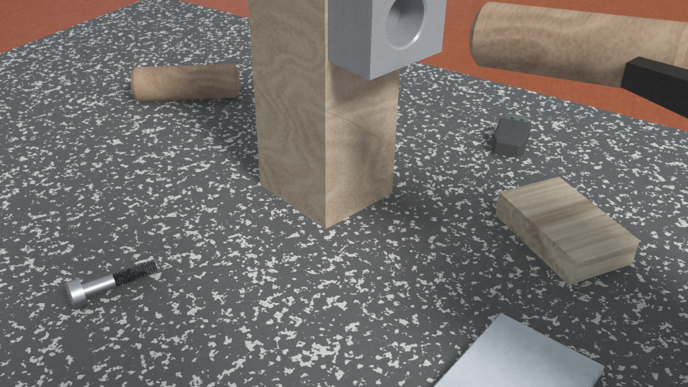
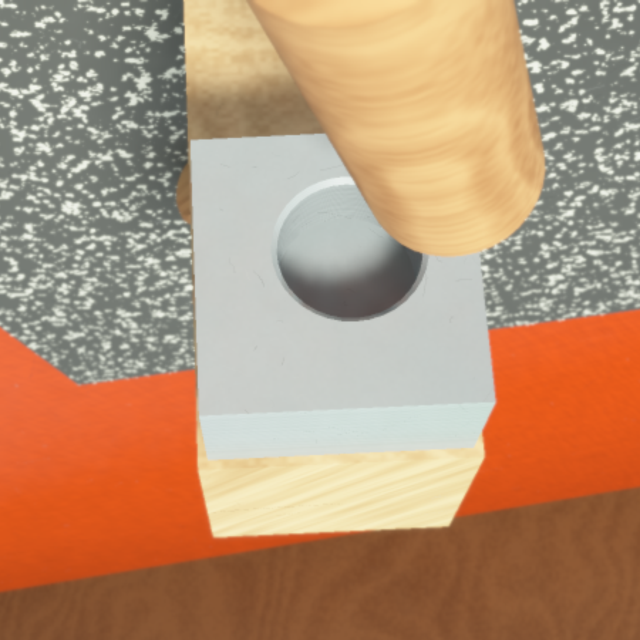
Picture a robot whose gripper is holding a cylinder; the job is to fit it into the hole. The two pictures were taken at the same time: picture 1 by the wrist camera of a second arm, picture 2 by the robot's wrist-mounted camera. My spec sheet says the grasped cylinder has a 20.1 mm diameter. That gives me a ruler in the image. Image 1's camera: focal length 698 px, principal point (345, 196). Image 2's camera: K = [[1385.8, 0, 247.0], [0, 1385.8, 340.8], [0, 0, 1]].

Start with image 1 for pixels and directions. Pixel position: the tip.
(479, 33)
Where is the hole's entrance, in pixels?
(406, 20)
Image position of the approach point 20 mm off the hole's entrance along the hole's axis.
(448, 36)
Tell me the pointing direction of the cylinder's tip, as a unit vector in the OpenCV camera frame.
[-0.84, -0.24, 0.49]
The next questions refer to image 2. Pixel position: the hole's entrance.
(349, 247)
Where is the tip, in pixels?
(455, 175)
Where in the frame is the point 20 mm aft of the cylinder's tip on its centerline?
(428, 107)
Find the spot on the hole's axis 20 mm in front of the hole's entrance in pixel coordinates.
(356, 184)
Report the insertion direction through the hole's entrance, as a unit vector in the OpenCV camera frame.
[0.02, 0.34, 0.94]
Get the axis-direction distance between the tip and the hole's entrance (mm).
39.5
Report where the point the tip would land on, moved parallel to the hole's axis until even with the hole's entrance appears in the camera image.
(422, 304)
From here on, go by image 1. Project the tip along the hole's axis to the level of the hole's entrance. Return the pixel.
(390, 1)
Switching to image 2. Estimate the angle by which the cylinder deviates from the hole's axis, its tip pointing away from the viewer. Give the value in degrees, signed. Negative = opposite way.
9
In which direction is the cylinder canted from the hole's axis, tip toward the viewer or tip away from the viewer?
Away
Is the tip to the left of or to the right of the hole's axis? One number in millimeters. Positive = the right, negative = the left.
11.3
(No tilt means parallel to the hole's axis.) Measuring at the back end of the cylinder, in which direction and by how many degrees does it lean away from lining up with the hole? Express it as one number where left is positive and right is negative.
+13°
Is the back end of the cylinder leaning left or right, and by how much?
Left, 13°
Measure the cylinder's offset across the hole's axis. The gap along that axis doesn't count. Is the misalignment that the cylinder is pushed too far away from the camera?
No
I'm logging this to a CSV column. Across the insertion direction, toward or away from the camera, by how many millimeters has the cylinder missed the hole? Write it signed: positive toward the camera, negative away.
6.7
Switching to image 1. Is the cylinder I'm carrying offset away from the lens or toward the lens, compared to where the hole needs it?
It's offset toward the lens.
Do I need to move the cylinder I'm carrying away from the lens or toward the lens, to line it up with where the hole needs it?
I need to move it away from the lens.
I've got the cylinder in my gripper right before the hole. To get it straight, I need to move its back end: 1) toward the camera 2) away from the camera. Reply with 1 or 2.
1
